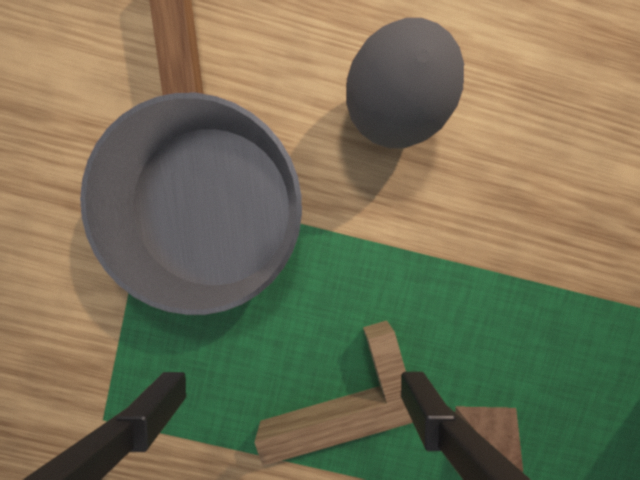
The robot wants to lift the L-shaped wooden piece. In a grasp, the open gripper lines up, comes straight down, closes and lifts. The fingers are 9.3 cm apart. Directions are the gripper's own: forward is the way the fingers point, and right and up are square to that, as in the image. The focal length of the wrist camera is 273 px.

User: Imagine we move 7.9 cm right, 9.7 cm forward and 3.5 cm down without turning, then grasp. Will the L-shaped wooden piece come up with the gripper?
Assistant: Yes

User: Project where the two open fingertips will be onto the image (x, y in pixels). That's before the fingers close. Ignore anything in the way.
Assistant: (345, 353) and (460, 353)

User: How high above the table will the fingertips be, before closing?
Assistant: 0.9 cm

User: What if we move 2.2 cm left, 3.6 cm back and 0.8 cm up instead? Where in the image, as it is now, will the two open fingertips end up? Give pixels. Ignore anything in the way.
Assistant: (51, 432) and (363, 431)

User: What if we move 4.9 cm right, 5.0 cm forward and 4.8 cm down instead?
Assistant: (305, 410) and (451, 410)

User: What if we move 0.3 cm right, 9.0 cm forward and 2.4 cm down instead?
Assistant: (247, 344) and (368, 344)

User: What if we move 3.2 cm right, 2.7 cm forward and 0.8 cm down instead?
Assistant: (270, 369) and (444, 369)

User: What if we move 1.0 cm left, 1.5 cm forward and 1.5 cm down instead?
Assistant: (181, 396) and (371, 396)

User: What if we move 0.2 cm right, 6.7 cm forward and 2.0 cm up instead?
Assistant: (236, 296) and (374, 297)
